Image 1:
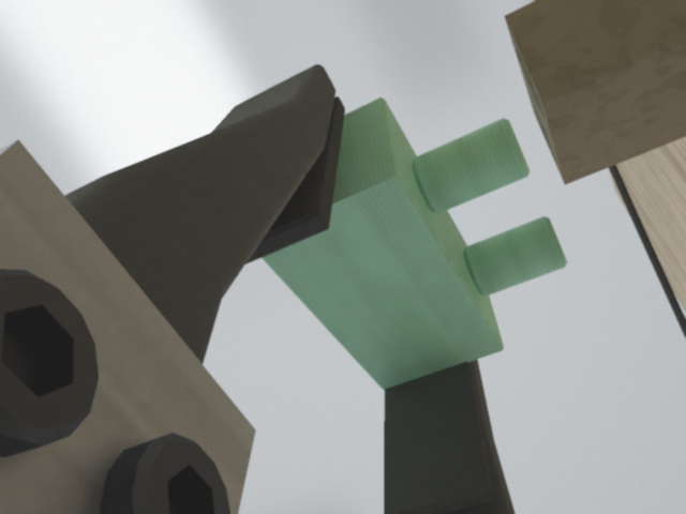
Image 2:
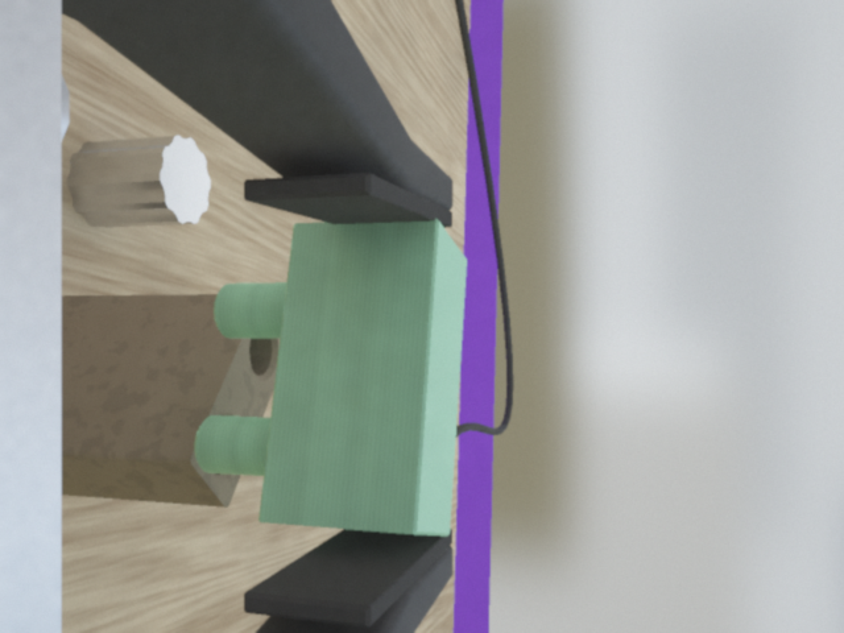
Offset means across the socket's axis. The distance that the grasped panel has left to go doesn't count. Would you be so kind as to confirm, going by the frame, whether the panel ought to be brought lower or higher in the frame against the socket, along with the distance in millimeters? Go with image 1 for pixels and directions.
Higher, 12 mm
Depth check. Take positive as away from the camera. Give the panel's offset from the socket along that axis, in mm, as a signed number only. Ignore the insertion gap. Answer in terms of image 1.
-13
